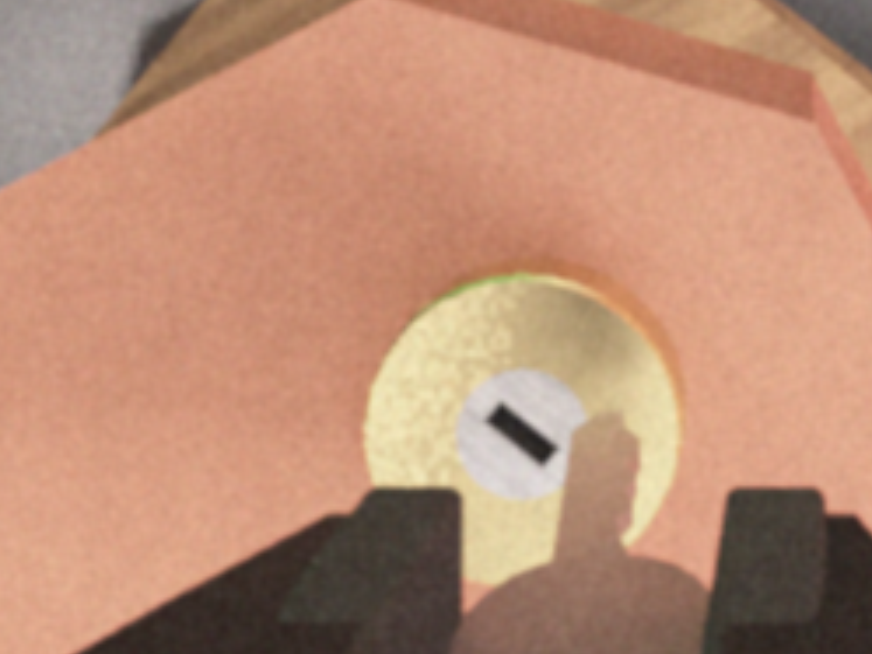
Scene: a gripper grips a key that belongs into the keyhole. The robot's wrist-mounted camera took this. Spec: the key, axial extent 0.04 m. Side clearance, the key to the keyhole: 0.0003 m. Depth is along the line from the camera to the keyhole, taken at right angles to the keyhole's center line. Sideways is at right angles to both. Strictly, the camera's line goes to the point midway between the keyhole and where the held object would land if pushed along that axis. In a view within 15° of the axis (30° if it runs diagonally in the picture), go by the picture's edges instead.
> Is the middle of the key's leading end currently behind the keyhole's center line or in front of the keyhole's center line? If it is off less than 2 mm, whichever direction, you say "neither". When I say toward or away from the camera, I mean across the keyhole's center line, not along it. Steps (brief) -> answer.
Leading end at (612, 420), keyhole at (522, 434)
Gap along the axis ≈ 5.9 mm
Pushed straight in, it lands at (621, 391)
Its miss has a component of 74.7 px toward the viewer
Scale that way ≈ 10.22 px/mm
Offset = 74.7 / 10.22 = 7.3 mm
Final answer: in front
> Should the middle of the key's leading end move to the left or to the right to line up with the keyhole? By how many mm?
7.5 mm left
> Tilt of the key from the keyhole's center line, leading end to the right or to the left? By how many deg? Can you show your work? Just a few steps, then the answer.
Leading end at (612, 420)
20 mm back along its center line: (597, 561)
If it were straight, that would be at (573, 543)
The difference has a component of 29.3 px to the right
At about 13.07 px/mm, that's 29.3 / 13.07 = 2.2 mm
Its rear end leans asin(2.2 / 20) = 6° that way, so its leading end points to the left
Final answer: 6° left
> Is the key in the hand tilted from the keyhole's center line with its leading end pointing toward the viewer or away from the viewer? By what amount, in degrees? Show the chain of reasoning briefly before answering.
If it were straight, the key would be seen about 26° from end-on
It's seen about 29° from end-on
Its rear end leans 29 - 26 = 3° away from the viewer, so its leading end points toward the viewer
Final answer: 3° toward
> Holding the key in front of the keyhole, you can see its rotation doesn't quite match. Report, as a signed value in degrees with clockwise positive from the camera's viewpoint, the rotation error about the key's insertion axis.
-39 degrees
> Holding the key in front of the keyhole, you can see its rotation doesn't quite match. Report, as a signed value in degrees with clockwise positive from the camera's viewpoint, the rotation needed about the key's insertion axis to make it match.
+39 degrees
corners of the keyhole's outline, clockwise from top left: (500, 400), (560, 447), (543, 468), (483, 420)
